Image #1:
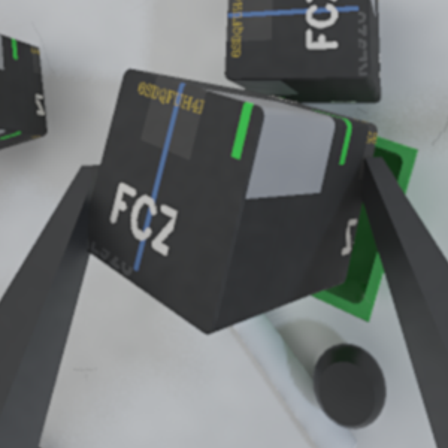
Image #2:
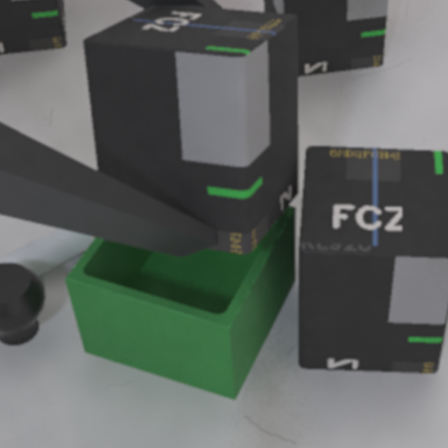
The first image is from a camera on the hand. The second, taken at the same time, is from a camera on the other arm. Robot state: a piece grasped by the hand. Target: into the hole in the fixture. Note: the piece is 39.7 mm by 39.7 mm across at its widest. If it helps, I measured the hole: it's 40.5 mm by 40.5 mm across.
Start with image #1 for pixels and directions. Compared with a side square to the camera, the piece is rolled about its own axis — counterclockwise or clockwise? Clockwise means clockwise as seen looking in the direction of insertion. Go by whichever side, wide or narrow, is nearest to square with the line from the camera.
clockwise
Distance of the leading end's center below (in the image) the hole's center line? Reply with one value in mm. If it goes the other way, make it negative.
-6.0
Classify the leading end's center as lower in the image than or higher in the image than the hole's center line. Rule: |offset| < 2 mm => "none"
higher
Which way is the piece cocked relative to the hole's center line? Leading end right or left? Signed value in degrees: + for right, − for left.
20
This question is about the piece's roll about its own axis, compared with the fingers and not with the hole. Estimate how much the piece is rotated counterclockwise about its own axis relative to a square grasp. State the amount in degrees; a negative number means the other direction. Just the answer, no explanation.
-19
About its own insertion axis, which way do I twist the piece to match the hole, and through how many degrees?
Clockwise, through 3 degrees.
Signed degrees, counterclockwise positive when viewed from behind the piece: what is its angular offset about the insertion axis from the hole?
+3
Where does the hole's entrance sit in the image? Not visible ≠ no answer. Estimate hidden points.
[311, 201]
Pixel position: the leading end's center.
[295, 179]
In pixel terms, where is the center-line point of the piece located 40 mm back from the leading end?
[194, 183]
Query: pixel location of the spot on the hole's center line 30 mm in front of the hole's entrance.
[288, 207]
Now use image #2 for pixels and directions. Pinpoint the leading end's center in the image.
[206, 211]
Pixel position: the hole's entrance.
[184, 240]
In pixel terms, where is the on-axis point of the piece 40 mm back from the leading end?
[197, 64]
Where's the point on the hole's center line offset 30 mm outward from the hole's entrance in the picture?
[174, 157]
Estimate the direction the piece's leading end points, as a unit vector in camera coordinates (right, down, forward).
[-0.02, 0.89, 0.45]
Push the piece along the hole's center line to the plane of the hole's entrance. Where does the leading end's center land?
[208, 233]
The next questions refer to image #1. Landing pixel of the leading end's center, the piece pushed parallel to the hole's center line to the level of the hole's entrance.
[301, 179]
